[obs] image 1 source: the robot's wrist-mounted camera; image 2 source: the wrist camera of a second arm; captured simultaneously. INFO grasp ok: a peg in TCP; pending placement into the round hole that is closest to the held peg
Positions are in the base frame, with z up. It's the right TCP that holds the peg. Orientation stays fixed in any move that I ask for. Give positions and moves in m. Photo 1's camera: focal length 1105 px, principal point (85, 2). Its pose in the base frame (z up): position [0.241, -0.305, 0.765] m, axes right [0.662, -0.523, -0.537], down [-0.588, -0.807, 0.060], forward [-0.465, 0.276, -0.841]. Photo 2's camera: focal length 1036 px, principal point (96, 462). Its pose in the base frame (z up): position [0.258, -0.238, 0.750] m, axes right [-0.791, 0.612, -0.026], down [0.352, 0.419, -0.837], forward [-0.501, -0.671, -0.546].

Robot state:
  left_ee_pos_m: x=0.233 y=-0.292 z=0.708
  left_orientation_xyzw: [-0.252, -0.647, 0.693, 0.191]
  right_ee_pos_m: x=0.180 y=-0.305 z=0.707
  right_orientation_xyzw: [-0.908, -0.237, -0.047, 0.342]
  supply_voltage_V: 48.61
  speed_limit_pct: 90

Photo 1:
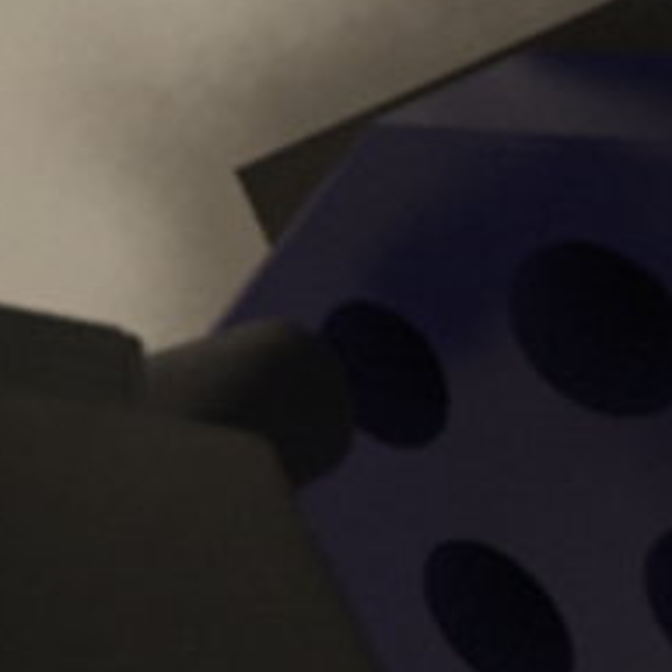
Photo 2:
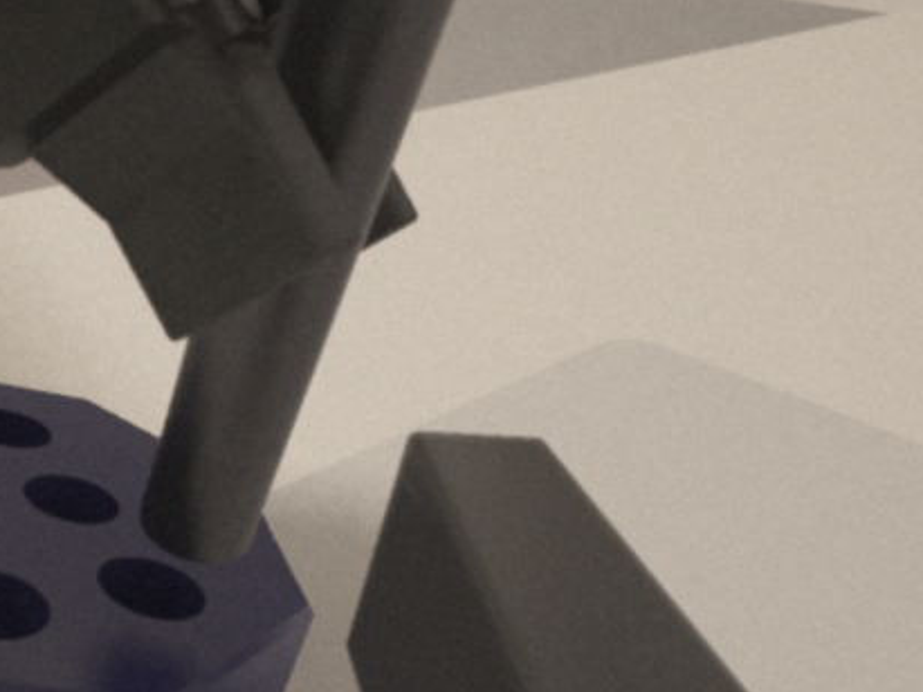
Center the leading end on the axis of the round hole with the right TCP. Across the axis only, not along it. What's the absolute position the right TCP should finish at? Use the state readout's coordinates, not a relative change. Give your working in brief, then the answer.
Now at x=0.180 y=-0.305 z=0.707
Move by x=0.001 y=-0.003 z=0.000
x: 0.180 + 0.001 = 0.181
y: -0.305 - 0.003 = -0.308
z: 0.707 + 0.000 = 0.707
Answer: x=0.181 y=-0.308 z=0.707

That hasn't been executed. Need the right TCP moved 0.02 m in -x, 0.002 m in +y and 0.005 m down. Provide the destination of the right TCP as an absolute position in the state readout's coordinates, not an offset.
x=0.160 y=-0.303 z=0.702
